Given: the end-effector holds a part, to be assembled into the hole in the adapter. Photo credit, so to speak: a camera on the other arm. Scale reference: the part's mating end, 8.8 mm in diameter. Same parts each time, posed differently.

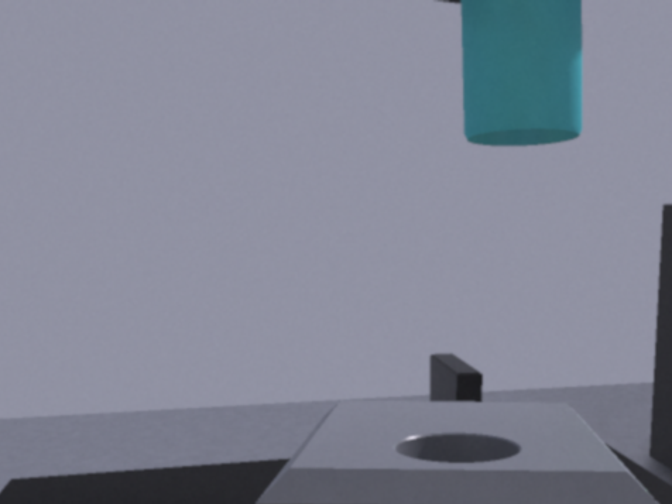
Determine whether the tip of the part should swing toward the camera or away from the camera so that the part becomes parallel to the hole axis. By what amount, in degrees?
Toward, 1 degree

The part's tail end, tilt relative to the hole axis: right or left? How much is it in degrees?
Left, 2 degrees

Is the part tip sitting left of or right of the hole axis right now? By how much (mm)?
Right, 4.5 mm

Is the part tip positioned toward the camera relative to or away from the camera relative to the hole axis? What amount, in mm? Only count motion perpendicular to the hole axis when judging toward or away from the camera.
Away, 3.6 mm

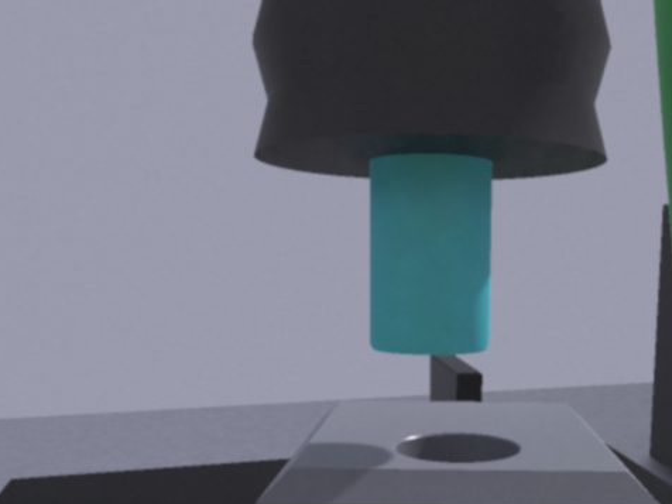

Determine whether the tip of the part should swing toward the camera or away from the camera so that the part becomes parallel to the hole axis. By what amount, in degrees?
0 degrees

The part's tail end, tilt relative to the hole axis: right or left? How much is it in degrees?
0 degrees

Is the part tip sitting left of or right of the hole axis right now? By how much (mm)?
Left, 2.1 mm

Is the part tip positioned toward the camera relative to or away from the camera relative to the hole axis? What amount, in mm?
Away, 0.7 mm

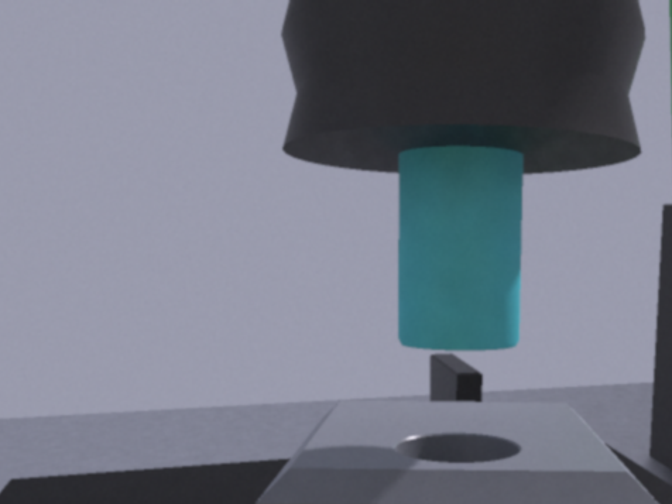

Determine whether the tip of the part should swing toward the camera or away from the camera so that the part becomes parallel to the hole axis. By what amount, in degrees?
0 degrees

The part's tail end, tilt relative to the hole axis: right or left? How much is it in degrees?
0 degrees

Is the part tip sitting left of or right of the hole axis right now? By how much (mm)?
0.0 mm

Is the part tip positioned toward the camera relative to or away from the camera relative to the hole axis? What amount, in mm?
0.0 mm

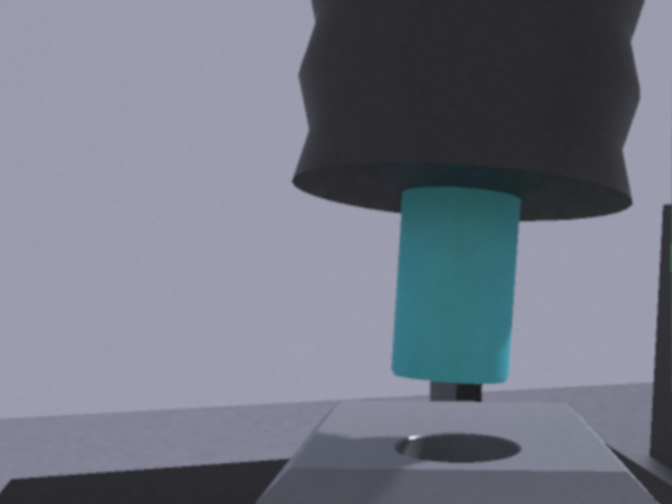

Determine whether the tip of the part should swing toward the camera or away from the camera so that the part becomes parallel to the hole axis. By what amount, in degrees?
Away, 4 degrees

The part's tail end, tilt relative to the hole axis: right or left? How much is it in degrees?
Right, 3 degrees

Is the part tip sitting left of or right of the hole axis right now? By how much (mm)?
Left, 0.6 mm

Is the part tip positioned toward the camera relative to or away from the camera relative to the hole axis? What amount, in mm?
Away, 1.5 mm

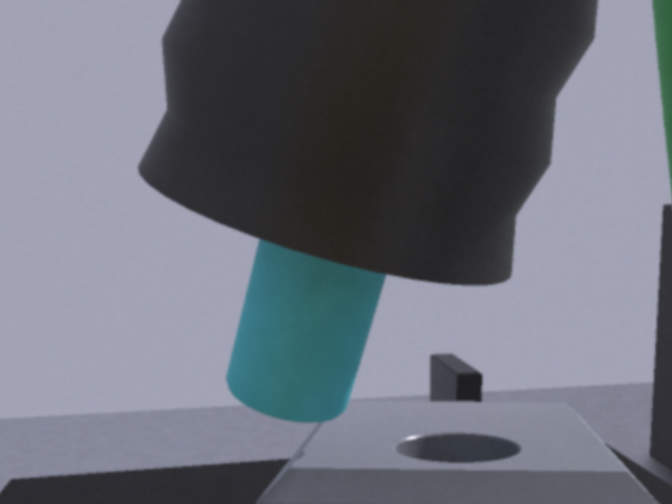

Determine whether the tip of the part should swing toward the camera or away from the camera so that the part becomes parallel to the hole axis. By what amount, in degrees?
Toward, 14 degrees

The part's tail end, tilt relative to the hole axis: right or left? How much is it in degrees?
Right, 16 degrees

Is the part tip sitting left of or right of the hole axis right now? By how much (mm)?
Left, 12.4 mm

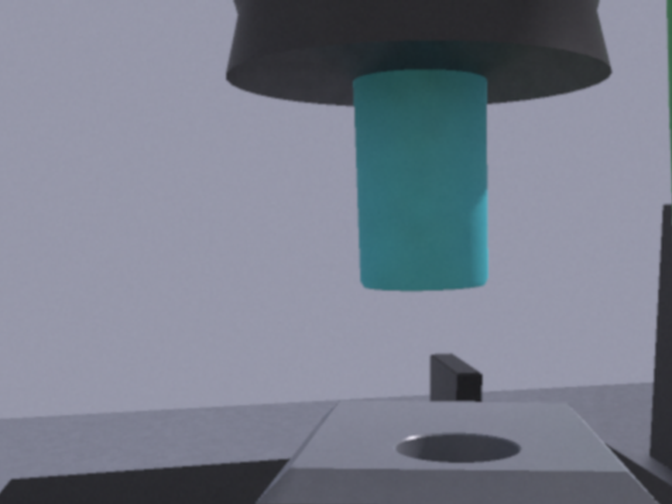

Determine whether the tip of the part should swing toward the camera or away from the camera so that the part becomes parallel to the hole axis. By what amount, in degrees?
Toward, 4 degrees

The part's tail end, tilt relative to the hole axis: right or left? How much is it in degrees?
Left, 2 degrees

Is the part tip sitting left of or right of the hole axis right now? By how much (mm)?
Left, 2.5 mm

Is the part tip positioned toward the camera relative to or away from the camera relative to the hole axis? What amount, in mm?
Toward, 2.5 mm

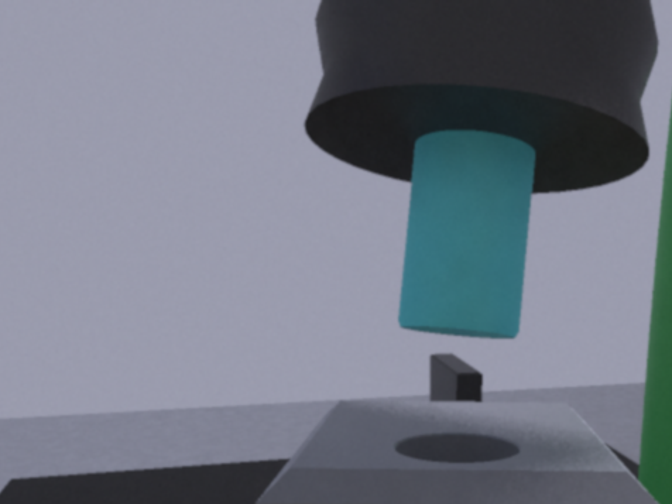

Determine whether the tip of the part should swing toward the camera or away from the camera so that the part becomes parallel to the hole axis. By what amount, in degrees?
Away, 9 degrees

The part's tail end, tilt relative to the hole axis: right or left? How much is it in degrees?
Right, 5 degrees

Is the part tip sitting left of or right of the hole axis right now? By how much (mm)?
Left, 0.1 mm

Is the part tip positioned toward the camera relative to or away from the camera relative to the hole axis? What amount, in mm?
0.0 mm

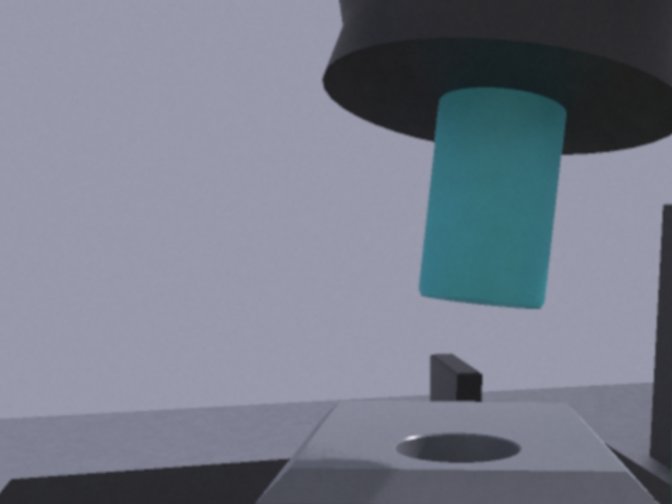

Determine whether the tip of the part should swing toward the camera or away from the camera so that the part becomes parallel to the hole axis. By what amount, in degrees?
Away, 6 degrees

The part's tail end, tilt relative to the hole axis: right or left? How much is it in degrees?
Right, 6 degrees

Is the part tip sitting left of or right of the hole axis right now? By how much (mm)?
Right, 1.5 mm

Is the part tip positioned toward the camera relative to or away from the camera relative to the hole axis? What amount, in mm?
Toward, 2.1 mm
